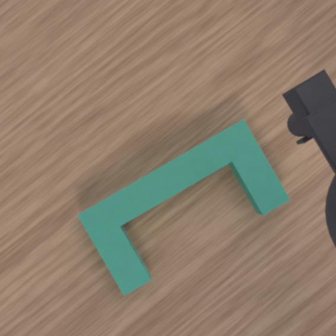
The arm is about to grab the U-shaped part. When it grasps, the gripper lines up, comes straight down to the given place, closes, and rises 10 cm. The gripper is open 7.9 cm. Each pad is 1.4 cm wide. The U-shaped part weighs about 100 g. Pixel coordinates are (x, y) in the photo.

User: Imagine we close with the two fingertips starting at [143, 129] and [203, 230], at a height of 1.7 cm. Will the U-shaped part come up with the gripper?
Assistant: Yes
